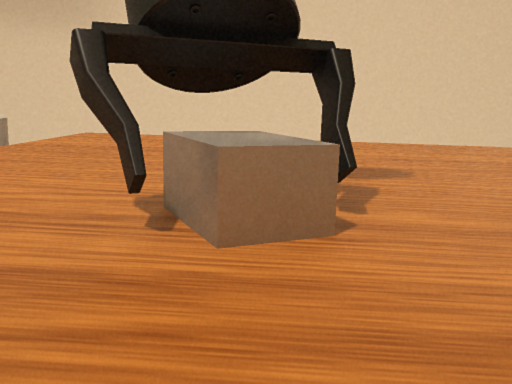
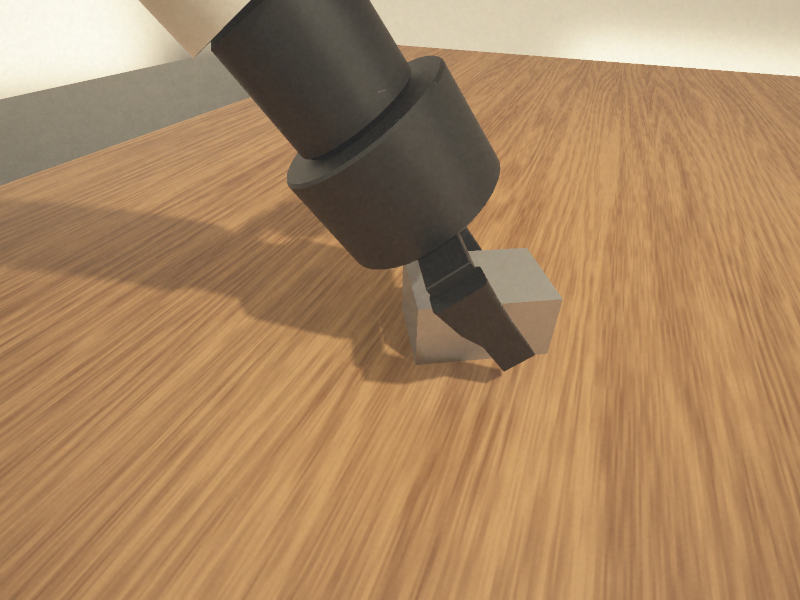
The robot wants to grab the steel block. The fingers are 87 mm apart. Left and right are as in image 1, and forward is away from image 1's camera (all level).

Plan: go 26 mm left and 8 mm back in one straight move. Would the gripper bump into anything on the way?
Yes
